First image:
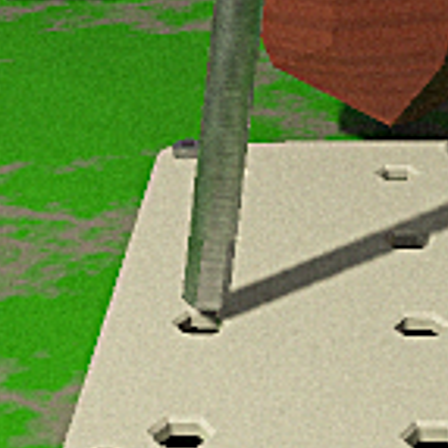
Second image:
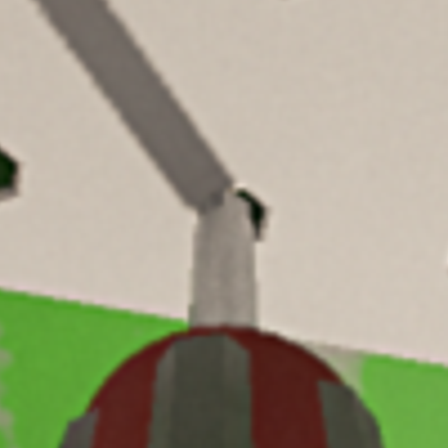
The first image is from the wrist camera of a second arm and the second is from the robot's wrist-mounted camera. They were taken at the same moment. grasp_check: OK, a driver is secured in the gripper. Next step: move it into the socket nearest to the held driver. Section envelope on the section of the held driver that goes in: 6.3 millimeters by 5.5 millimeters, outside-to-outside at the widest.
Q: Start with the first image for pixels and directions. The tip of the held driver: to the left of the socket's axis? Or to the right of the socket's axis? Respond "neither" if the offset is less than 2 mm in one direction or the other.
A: neither
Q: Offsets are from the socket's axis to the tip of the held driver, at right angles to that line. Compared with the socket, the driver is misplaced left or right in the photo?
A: Right
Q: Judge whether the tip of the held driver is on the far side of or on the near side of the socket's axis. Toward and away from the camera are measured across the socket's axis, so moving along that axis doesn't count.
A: far side
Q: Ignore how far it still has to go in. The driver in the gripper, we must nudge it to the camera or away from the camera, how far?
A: To the camera, 1.6 mm.
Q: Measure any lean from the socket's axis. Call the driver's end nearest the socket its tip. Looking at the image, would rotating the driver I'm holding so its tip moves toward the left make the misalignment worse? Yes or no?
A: Yes
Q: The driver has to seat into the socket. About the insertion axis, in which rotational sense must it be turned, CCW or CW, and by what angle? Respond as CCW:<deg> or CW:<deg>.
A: CW:11
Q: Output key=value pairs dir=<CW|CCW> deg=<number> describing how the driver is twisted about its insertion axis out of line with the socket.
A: dir=CCW deg=11
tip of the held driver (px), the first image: [205, 302]
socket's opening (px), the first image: [201, 321]
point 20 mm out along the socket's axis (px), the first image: [194, 179]
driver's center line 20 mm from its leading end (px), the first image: [221, 161]
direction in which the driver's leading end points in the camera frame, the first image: [-0.09, 0.97, 0.21]
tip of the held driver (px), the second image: [223, 216]
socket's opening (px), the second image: [237, 217]
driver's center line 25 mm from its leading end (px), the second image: [223, 269]
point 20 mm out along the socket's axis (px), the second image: [239, 287]
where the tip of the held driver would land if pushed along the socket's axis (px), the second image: [223, 210]
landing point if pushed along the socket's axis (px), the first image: [205, 315]
